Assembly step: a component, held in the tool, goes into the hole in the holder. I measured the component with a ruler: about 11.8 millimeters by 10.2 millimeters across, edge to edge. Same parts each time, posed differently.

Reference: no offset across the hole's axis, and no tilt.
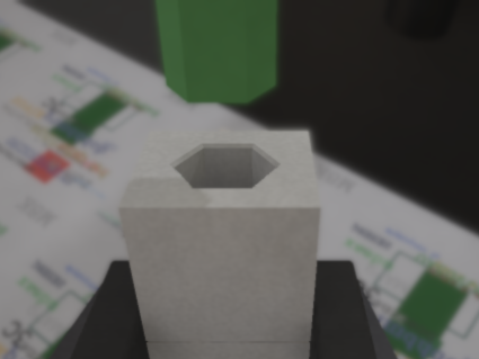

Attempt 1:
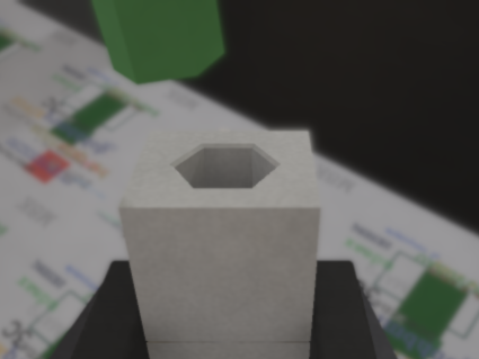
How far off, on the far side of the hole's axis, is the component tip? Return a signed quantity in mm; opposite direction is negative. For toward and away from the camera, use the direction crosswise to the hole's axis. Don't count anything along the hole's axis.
+0.9
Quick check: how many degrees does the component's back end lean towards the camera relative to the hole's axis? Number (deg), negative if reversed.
+3.2
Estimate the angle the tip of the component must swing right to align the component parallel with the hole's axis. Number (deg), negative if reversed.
-6.7
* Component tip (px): (169, 61)
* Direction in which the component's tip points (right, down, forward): [0.11, 0.73, 0.68]

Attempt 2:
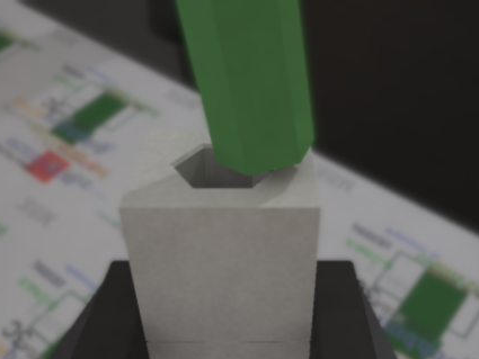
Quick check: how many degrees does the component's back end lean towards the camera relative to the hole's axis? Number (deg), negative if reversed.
-1.4
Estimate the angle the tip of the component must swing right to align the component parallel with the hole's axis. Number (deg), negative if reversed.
-9.7
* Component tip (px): (265, 150)
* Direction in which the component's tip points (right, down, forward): [0.17, 0.78, 0.61]

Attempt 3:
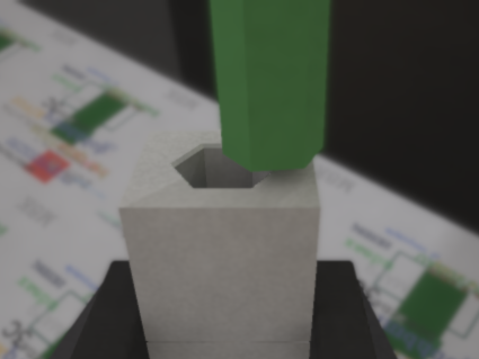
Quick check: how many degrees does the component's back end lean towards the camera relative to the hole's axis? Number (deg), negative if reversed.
-1.6
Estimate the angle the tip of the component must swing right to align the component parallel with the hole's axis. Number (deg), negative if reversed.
-1.5
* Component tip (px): (273, 150)
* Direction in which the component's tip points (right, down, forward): [0.03, 0.79, 0.61]

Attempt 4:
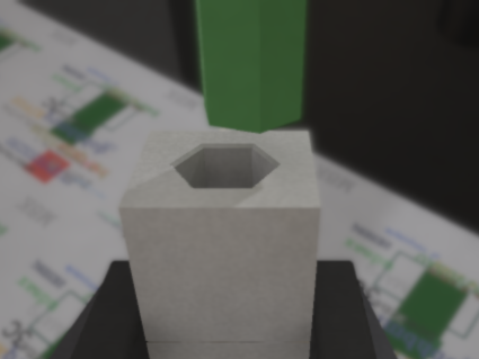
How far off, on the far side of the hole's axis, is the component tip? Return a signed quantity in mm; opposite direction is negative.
+1.3
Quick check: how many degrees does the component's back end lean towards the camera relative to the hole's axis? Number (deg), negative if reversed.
0.0
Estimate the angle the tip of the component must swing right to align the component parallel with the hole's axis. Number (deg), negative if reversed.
0.0
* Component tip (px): (251, 112)
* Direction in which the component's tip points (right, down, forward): [0.00, 0.78, 0.63]

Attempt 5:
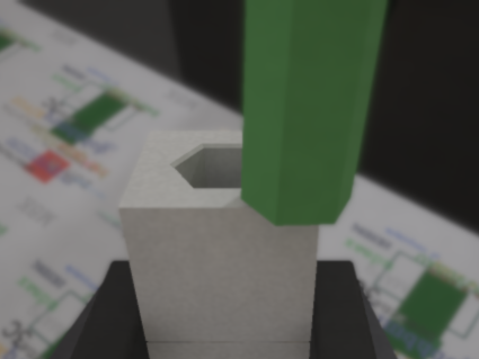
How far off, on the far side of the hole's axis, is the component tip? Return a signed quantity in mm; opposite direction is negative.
-8.7
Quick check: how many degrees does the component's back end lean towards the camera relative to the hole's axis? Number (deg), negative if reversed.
-0.2
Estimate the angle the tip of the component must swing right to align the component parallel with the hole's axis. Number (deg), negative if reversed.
+3.0
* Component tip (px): (296, 198)
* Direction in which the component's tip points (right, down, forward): [-0.05, 0.78, 0.62]

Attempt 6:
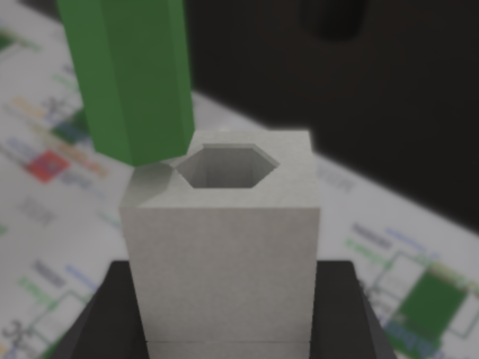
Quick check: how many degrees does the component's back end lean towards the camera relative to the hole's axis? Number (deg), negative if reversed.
+3.8
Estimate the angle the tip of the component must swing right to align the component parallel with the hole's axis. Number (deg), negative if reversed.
-0.6
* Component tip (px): (146, 140)
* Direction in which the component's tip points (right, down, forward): [0.00, 0.73, 0.68]
